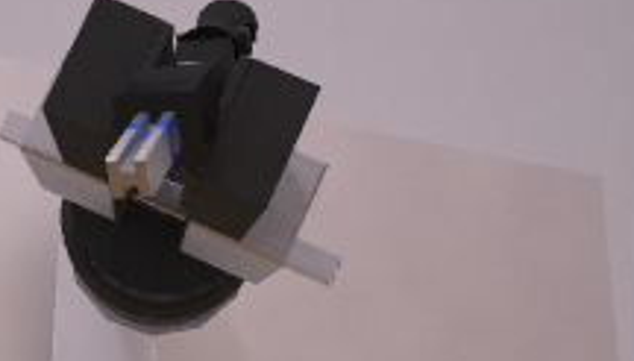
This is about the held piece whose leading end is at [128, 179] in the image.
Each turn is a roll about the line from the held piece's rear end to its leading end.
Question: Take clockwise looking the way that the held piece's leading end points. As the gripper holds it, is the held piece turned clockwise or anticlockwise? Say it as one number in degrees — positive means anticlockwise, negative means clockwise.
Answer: -29

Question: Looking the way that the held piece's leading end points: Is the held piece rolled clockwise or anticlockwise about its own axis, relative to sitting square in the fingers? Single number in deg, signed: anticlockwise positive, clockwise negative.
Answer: -29

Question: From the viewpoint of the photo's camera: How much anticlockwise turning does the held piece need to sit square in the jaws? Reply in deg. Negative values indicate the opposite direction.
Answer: -29
